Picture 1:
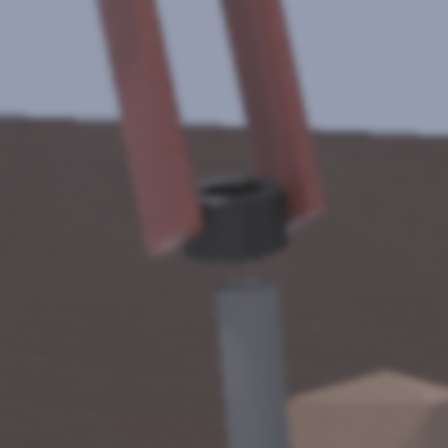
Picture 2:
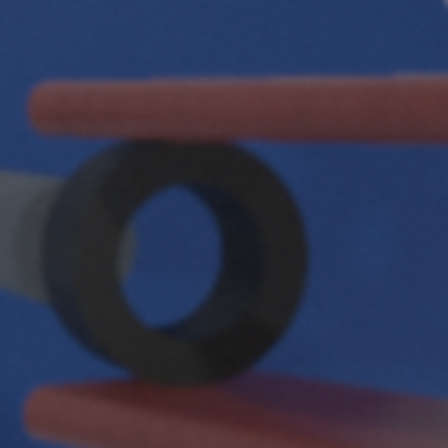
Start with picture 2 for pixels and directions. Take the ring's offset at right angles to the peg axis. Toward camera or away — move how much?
4 mm toward the camera.
